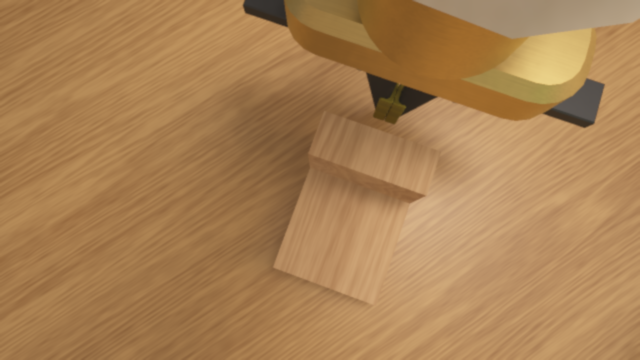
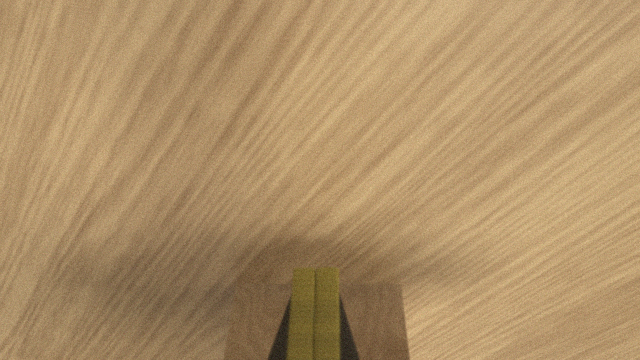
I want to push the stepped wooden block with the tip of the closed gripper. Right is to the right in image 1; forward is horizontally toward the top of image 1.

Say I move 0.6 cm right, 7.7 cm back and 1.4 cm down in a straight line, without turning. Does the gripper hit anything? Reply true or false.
true
